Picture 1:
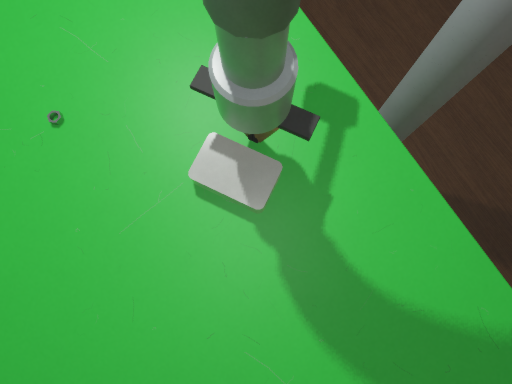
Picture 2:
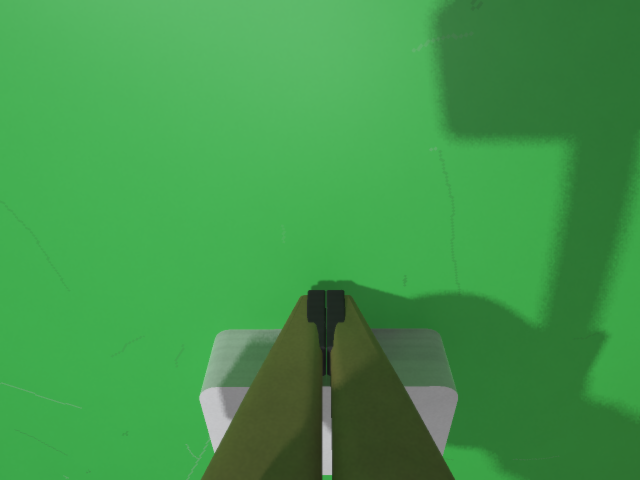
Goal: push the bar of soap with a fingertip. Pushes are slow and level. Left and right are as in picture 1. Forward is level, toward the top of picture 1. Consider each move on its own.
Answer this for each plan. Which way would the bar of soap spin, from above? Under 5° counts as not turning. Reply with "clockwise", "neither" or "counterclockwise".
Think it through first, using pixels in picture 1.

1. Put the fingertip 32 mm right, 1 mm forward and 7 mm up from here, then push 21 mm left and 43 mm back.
Center of mass: (236, 173)
Path: (287, 132) to (266, 175)
Looking along the push, its line passes 28 mm left of the center of mass.
Pushing on the left turns it clockwise.
Answer: clockwise

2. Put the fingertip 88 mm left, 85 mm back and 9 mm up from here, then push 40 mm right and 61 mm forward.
Center of mass: (236, 173)
Path: (160, 219) to (205, 156)
Looking along the push, its line passes 33 mm left of the center of mass.
Pushing on the left turns it clockwise.
Answer: clockwise
